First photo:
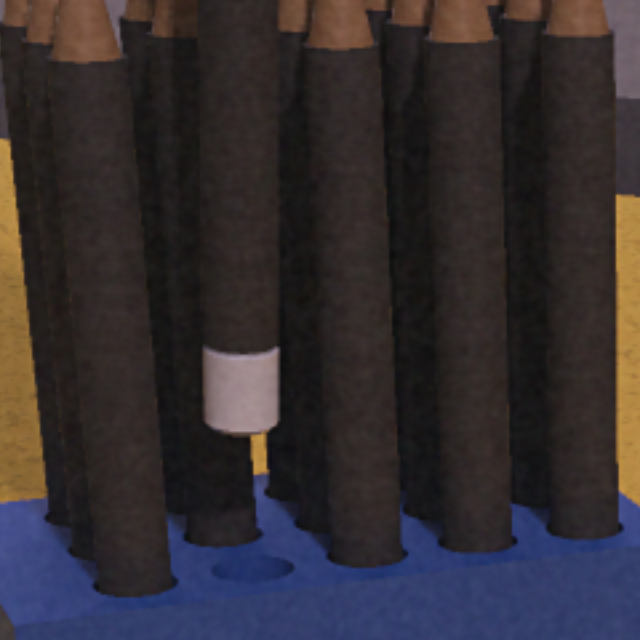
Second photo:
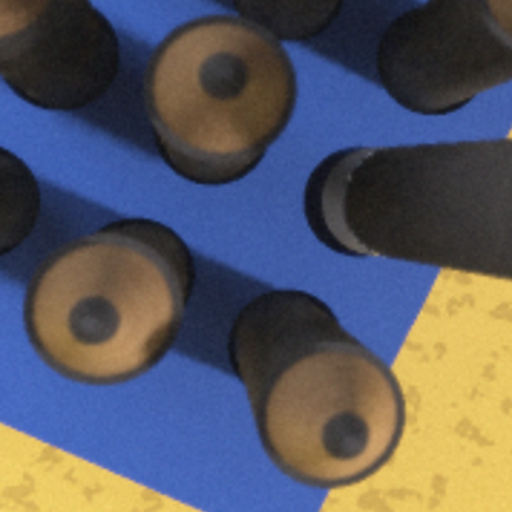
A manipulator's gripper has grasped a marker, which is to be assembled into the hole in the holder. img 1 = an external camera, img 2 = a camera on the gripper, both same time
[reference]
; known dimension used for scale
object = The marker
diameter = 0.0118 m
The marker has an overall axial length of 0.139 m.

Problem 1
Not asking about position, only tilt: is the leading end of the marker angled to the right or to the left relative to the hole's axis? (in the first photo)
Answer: left

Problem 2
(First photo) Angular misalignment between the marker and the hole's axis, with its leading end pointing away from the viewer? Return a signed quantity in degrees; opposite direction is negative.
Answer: 5.4

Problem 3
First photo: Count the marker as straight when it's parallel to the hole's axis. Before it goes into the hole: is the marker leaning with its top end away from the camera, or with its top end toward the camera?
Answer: toward
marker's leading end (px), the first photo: (241, 424)
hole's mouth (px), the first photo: (253, 568)
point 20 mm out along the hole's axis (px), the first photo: (244, 450)
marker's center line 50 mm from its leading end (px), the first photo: (238, 109)
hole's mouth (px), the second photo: (360, 201)
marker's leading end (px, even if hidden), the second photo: (374, 200)
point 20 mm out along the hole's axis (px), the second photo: (374, 200)
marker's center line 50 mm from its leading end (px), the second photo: (489, 207)
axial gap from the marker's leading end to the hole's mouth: 24 mm
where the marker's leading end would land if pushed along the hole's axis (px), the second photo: (356, 201)
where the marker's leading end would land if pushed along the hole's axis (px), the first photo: (251, 568)
